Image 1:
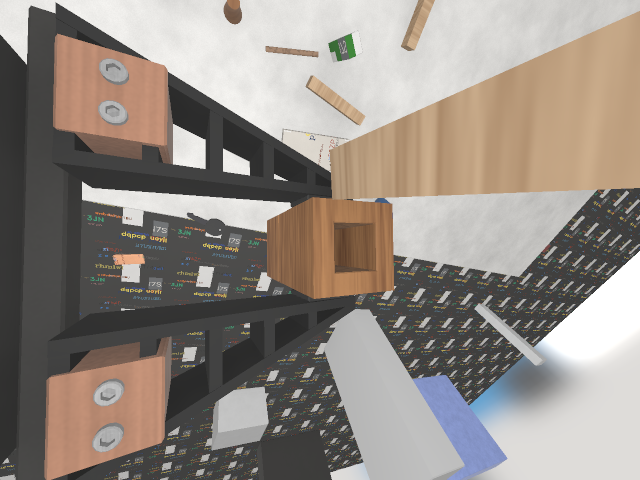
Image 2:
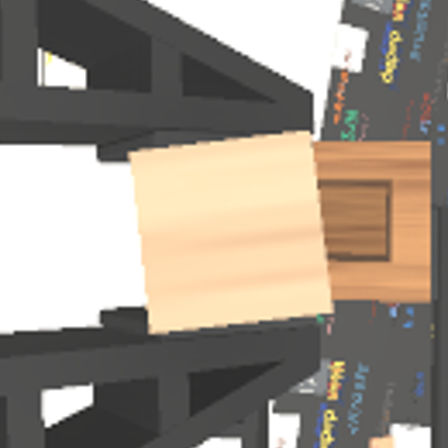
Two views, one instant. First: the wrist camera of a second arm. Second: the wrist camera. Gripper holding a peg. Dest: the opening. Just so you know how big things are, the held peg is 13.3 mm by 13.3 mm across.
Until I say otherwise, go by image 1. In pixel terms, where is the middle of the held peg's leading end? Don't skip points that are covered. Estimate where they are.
(351, 174)

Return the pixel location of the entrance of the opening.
(356, 247)

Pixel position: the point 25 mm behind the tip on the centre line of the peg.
(421, 160)

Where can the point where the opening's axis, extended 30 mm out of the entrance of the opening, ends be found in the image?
(448, 246)

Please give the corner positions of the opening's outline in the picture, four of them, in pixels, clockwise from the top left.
(334, 222), (375, 223), (376, 270), (335, 272)

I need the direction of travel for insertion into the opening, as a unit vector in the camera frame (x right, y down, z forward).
[-0.41, 0.03, 0.91]

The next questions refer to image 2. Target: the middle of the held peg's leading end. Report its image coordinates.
(229, 232)

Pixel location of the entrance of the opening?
(348, 220)

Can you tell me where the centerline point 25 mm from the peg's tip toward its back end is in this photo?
(229, 232)

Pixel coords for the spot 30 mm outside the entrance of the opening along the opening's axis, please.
(343, 219)

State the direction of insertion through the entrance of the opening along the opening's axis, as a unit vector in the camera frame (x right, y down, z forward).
[0.19, 0.02, 0.98]

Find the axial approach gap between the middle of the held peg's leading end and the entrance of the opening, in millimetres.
1.8

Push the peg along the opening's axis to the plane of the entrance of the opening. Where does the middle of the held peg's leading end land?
(230, 232)

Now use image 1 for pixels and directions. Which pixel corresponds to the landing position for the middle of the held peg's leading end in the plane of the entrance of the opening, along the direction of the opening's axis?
(348, 176)

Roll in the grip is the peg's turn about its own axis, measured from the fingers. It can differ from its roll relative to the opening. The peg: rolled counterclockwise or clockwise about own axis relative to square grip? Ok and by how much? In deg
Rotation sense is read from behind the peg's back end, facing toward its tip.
5° counterclockwise

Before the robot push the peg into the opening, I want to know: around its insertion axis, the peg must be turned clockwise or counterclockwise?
Clockwise

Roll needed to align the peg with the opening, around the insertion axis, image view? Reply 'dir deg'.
cw 8

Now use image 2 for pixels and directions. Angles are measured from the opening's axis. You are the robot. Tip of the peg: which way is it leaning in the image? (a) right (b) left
b
